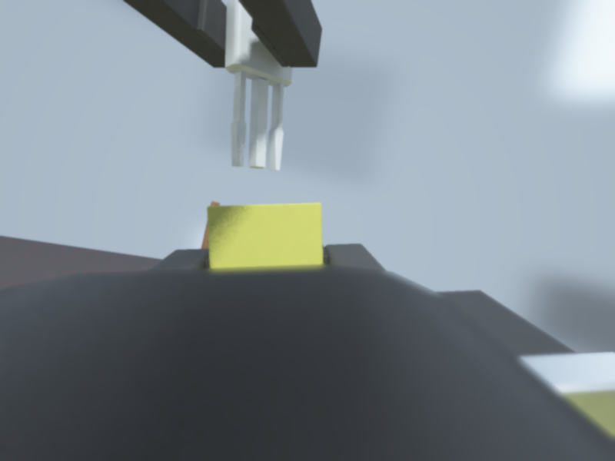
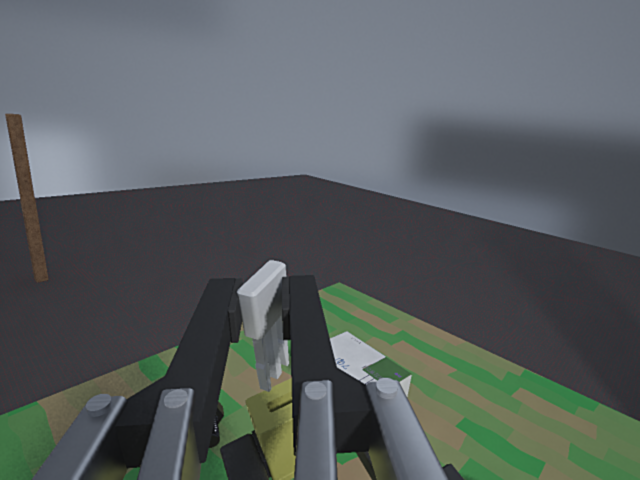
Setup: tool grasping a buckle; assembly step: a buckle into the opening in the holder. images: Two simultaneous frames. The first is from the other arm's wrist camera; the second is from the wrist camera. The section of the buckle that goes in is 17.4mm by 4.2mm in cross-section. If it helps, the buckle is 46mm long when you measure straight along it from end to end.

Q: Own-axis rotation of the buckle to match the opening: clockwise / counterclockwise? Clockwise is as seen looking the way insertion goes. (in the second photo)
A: clockwise
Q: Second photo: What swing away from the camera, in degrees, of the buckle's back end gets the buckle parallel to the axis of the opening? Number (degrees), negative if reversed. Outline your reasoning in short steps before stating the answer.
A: If it were straight, the buckle would be seen about 47° from end-on
It's seen about 44° from end-on
Its back end leans 47 - 44 = 3° toward the camera, so its tip points away from the camera
=> 3
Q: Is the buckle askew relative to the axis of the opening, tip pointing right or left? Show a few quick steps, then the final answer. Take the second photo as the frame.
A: Tip at (274, 375)
30 mm back along its center line: (267, 313)
If it were straight, that would be at (258, 313)
The difference has a component of 8.2 px right
At about 2.88 px/mm, that's 8.2 / 2.88 = 2.8 mm
Its back end leans asin(2.8 / 30) = 5° that way, so its tip points left
=> left
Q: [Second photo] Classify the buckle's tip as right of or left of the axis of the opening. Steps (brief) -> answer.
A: Tip at (274, 375), opening at (289, 397)
Gap along the axis ≈ 11.6 mm
Pushed straight in, it lands at (280, 396)
Its miss has a component of 8.6 px left
Scale that way ≈ 2.54 px/mm
Offset = 8.6 / 2.54 = 3.4 mm
=> left
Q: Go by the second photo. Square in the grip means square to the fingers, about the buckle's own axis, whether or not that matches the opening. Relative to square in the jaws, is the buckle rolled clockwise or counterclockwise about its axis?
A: clockwise
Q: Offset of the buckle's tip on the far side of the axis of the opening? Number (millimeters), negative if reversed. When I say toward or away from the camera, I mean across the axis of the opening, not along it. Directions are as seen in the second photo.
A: 2.1
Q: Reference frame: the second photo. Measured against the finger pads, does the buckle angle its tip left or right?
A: right
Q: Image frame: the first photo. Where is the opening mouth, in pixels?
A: (266, 204)
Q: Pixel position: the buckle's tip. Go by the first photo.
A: (256, 168)
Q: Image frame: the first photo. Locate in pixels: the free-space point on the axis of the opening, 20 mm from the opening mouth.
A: (264, 139)
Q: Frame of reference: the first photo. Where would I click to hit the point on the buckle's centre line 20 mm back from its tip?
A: (259, 102)
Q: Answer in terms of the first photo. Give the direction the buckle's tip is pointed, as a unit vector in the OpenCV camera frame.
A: [-0.06, 0.99, 0.13]
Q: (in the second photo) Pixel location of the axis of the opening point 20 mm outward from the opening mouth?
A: (280, 360)
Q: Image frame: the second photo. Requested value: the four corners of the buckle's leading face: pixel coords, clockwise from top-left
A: (280, 360), (289, 363), (269, 392), (259, 388)
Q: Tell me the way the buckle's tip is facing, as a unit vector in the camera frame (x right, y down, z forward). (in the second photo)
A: [0.04, 0.88, 0.47]
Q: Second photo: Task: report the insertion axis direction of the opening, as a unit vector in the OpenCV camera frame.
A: [0.15, 0.88, 0.44]
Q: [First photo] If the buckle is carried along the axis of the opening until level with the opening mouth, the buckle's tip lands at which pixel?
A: (258, 205)
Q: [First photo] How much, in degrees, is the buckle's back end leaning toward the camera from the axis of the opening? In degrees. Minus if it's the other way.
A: 4
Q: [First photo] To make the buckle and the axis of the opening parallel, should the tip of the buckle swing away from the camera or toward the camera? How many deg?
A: 4° toward
